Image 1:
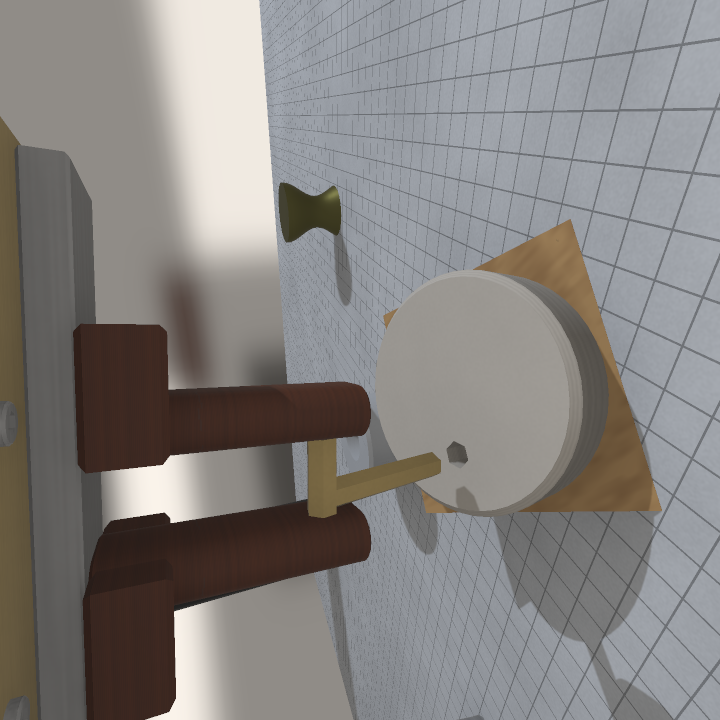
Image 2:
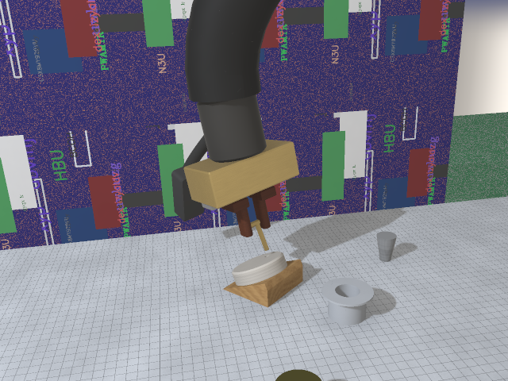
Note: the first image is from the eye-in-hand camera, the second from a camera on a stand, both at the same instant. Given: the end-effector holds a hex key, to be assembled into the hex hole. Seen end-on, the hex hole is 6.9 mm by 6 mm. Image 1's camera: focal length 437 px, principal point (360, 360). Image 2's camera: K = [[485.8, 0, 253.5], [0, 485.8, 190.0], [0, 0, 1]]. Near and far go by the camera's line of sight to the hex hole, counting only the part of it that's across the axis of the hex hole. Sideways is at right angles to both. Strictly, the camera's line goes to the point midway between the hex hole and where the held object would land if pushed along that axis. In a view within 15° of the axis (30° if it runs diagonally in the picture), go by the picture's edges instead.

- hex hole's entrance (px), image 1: (457, 454)
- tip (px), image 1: (433, 463)
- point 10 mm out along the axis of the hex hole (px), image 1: (430, 462)
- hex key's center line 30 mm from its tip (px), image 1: (334, 492)
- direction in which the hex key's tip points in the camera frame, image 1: [0.76, -0.03, 0.65]
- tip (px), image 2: (267, 250)
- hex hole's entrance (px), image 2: (267, 256)
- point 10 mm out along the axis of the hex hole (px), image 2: (264, 247)
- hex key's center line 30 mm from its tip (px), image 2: (257, 225)
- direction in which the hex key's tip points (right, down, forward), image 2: [0.36, 0.93, 0.06]
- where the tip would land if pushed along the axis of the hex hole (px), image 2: (269, 255)
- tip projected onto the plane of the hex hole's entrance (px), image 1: (450, 459)
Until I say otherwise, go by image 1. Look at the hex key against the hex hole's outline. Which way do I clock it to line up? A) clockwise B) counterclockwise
B
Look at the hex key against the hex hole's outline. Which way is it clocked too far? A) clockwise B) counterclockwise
A
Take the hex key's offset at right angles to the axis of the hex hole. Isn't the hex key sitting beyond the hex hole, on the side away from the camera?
Yes
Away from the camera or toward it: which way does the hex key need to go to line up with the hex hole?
toward
